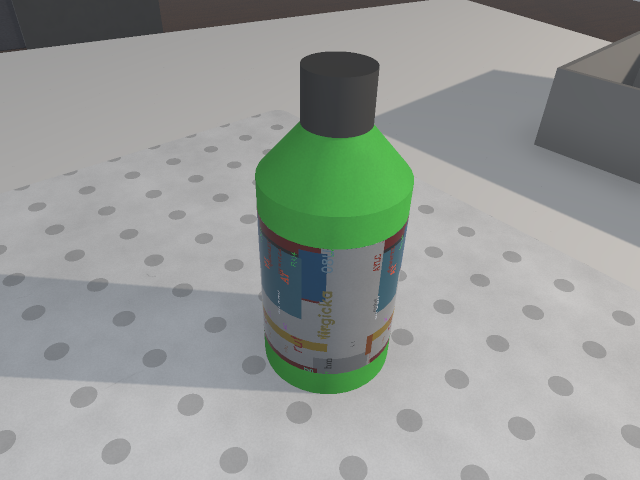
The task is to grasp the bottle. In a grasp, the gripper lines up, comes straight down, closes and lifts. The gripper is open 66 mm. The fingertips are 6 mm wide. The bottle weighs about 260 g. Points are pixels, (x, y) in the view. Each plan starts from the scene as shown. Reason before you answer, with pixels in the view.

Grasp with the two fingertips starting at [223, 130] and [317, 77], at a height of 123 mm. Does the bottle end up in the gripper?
Way in: clear.
Between the pads: nothing. They close 14 mm to the side of it.
Answer: No

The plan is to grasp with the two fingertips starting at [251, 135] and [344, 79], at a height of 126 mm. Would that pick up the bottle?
Way in: clear.
The fingers overlap it by 19 mm from their tips.
They meet a corner or a slope.
That's too steep for friction to hold.
Answer: No.
